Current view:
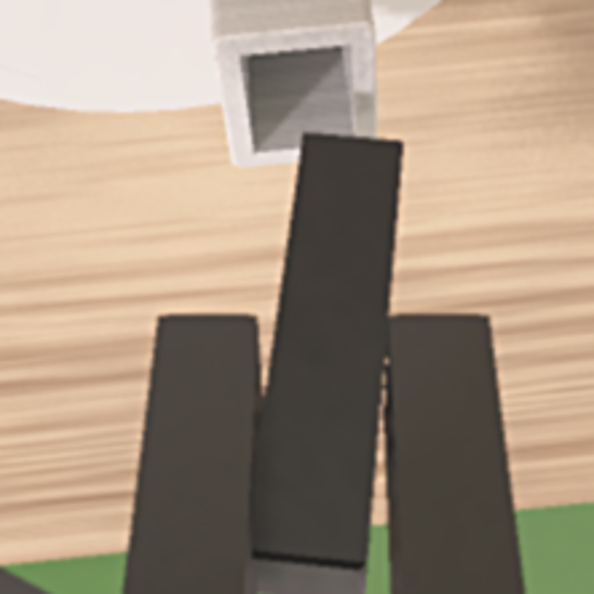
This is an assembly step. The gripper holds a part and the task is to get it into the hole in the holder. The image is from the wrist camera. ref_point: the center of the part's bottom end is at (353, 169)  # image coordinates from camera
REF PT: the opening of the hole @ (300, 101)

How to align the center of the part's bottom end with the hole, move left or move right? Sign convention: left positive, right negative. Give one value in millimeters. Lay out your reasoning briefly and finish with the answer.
Tip at (353, 169), hole at (300, 101)
Gap along the axis ≈ 7.2 mm
Pushed straight in, it lands at (346, 124)
Its miss has a component of 43.7 px right
Scale that way ≈ 8.42 px/mm
Offset = 43.7 / 8.42 = 5.2 mm
Answer: 5.2
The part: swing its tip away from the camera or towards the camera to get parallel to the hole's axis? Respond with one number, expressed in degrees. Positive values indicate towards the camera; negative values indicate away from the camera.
-7
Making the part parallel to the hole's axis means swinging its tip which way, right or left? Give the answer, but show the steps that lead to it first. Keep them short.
Tip at (353, 169)
30 mm back along its center line: (325, 415)
If it were straight, that would be at (385, 398)
The difference has a component of 61.9 px left
At about 9.92 px/mm, that's 61.9 / 9.92 = 6.2 mm
Its rear end leans asin(6.2 / 30) = 12° that way, so its tip points right
Answer: left
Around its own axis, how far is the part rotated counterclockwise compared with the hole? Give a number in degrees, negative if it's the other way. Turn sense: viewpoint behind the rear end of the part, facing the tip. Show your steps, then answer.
Across its tip, its midline runs from (310, 166) to (396, 173)
Matched to the hole, that would run from (310, 167) to (396, 172)
So it's rolled about 2° clockwise
Answer: -2
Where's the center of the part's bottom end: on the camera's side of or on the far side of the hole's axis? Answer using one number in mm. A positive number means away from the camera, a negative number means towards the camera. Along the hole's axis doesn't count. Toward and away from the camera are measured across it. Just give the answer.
4.9
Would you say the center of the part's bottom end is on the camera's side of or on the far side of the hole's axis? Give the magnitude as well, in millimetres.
4.9 mm to the far side
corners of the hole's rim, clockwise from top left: (238, 55), (351, 44), (355, 143), (253, 153)
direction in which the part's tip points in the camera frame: [0.11, -0.84, 0.53]
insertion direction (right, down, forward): [-0.09, -0.76, 0.65]
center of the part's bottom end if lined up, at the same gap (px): (304, 147)
